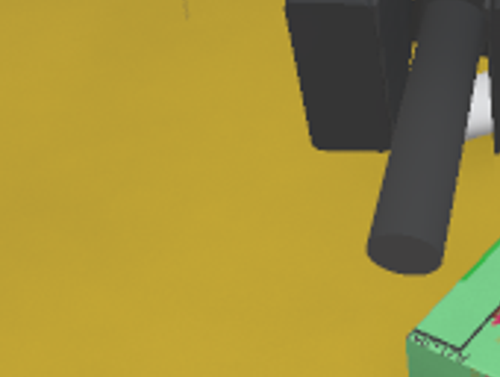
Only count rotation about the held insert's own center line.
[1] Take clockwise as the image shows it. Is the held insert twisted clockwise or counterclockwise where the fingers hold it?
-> clockwise

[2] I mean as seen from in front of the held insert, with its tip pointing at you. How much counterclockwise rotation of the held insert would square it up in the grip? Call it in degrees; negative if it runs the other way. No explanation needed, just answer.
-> 11.9

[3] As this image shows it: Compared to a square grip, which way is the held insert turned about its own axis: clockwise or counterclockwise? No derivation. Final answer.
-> clockwise

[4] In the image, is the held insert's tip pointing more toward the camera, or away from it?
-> toward
